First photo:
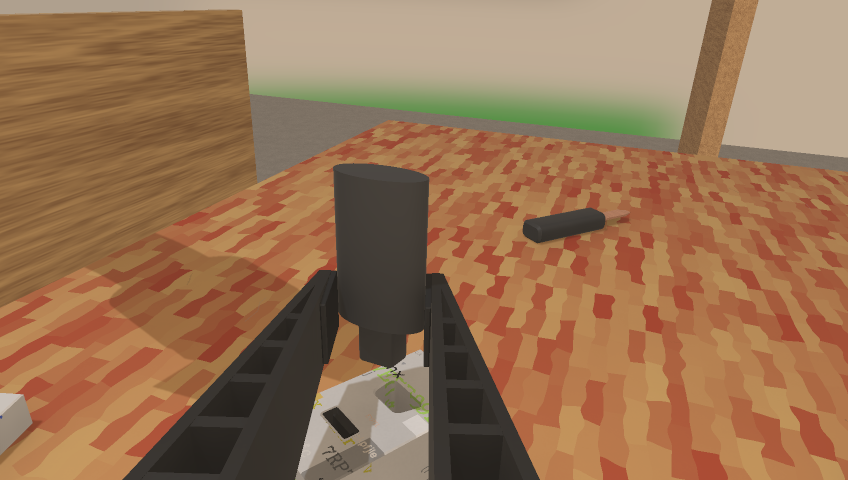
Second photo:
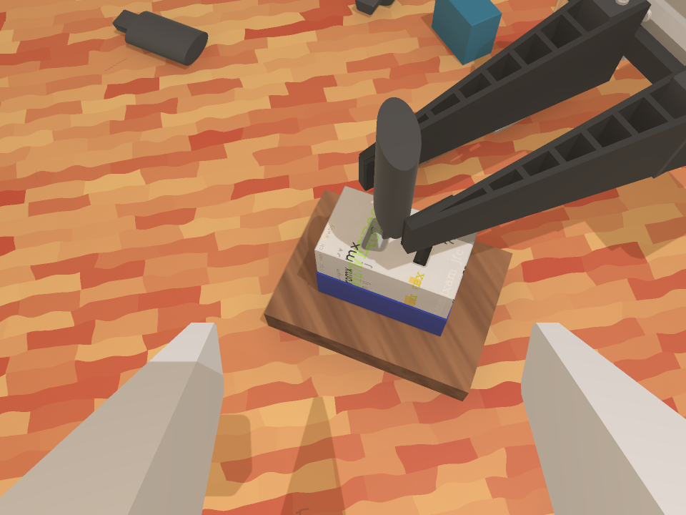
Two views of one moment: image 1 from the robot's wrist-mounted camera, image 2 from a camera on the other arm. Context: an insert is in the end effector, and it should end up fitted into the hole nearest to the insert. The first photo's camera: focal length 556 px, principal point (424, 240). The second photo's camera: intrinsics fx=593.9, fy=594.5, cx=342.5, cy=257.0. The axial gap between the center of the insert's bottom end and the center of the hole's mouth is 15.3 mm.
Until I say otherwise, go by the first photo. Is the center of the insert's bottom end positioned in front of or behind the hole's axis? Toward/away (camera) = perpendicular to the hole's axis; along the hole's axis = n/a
in front

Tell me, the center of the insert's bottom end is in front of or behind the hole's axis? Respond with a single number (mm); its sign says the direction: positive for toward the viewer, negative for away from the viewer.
2

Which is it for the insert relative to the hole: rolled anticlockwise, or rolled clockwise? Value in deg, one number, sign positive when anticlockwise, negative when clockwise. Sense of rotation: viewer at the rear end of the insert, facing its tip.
28
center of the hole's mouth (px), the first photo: (396, 395)
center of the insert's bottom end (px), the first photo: (380, 357)
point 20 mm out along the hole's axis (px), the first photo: (397, 341)
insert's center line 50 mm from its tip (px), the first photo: (380, 194)
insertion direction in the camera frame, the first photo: [-0.04, 0.91, 0.41]
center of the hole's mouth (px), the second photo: (377, 234)
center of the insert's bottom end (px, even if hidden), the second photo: (389, 223)
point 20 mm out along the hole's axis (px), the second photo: (379, 209)
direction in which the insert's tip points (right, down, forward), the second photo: [0.02, 0.42, 0.91]
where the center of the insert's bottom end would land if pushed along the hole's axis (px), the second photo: (387, 242)
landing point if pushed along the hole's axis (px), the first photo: (380, 399)

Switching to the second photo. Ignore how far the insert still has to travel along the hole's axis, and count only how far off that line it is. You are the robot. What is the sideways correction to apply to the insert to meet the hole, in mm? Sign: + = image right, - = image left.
-4 mm

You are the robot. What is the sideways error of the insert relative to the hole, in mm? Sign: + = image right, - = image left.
+4 mm
